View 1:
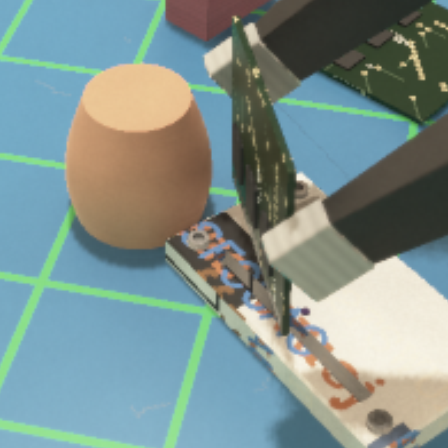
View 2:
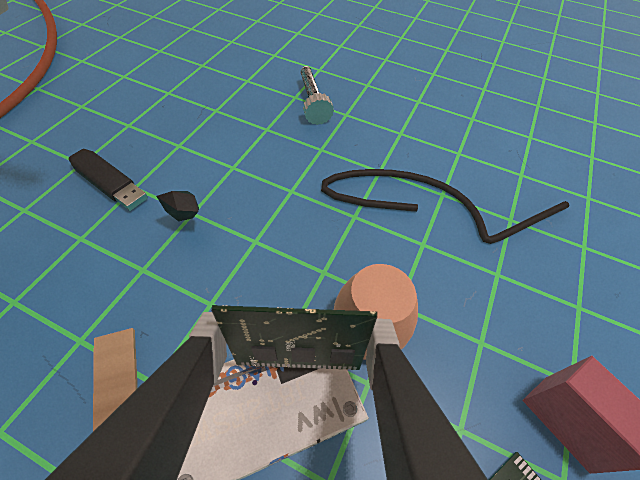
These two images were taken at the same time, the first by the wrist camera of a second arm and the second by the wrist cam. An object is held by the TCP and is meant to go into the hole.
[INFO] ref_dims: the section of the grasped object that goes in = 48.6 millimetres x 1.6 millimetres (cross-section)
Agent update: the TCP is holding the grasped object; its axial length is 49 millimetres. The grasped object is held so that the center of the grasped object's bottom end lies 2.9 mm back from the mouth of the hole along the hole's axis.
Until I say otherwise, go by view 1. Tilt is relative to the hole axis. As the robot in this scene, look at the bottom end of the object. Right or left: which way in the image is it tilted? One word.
right
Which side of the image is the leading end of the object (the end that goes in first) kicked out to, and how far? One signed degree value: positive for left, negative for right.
-2°
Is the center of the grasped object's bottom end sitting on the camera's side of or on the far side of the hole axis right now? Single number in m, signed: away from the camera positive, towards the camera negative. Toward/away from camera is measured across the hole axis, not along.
0.0171
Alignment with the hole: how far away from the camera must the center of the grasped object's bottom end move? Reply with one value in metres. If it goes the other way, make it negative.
-0.0171
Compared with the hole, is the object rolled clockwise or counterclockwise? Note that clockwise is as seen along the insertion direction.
Clockwise
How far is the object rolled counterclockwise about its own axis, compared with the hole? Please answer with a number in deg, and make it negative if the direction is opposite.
-24
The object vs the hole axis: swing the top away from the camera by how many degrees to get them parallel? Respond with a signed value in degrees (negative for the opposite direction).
2
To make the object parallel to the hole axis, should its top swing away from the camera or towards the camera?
Away
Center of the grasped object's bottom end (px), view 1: (259, 252)
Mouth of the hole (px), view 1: (288, 321)
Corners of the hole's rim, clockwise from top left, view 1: (213, 255), (225, 249), (373, 394), (360, 403)
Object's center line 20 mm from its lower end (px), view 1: (260, 190)
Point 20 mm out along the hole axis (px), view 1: (294, 258)
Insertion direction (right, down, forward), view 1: [-0.03, 0.76, 0.65]
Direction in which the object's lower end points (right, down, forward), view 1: [0.00, 0.74, 0.67]
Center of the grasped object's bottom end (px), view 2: (298, 365)
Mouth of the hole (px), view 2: (251, 371)
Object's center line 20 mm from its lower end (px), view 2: (297, 347)
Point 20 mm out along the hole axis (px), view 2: (245, 356)
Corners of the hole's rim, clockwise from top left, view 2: (186, 392), (308, 344), (311, 352), (188, 401)
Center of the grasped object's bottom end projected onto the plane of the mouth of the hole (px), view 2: (298, 367)
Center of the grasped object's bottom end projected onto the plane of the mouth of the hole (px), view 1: (258, 261)
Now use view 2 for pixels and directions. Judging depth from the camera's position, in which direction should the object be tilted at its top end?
Toward the camera's position
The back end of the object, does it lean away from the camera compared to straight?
Yes
